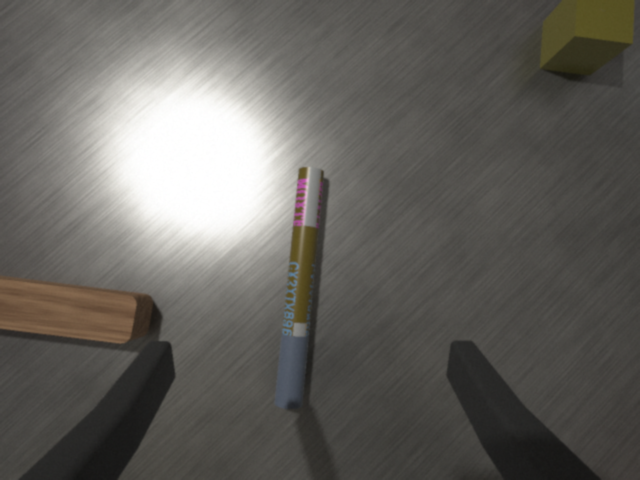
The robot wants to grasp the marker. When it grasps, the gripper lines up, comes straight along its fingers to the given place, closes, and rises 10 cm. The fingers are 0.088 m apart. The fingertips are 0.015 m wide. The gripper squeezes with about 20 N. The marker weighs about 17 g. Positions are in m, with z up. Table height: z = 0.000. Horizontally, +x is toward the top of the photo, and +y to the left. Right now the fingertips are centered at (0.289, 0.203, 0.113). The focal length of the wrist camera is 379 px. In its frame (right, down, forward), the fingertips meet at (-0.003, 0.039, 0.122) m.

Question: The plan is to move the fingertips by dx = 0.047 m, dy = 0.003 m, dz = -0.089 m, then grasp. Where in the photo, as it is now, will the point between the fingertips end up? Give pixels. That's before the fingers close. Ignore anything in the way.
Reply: (306, 243)

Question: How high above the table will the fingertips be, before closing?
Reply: 0.023 m

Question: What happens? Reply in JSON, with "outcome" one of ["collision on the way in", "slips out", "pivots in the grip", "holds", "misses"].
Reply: {"outcome": "misses"}
